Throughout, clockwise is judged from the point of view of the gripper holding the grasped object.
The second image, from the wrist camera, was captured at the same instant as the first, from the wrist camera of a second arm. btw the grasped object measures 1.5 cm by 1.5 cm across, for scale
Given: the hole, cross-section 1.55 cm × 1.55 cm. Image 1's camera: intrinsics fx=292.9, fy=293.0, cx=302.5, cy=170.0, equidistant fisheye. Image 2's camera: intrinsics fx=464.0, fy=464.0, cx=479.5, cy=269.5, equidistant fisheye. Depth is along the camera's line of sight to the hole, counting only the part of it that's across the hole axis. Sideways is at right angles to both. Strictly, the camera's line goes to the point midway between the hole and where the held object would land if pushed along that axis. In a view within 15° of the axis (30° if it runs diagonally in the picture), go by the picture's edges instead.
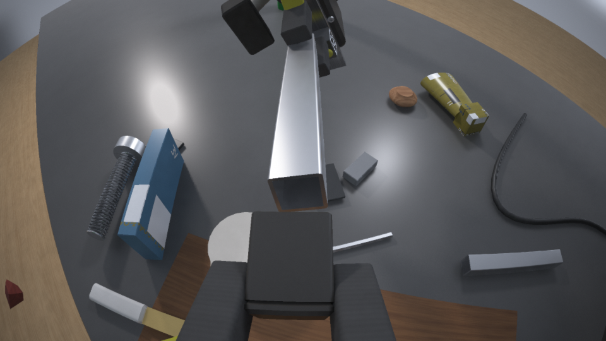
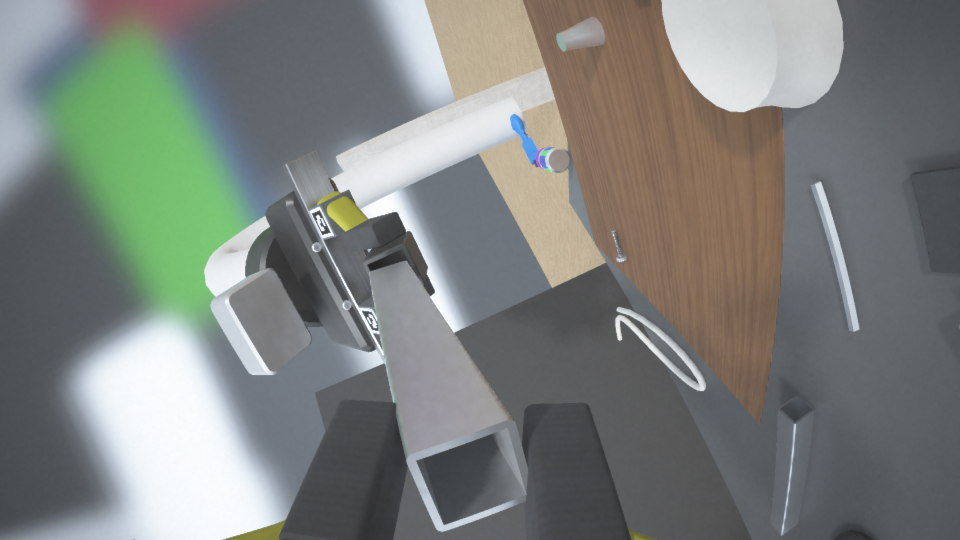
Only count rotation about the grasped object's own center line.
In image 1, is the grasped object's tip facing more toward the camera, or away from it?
Toward
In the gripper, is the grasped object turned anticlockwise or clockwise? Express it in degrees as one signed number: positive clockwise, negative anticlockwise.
-15
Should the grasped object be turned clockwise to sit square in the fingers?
Yes
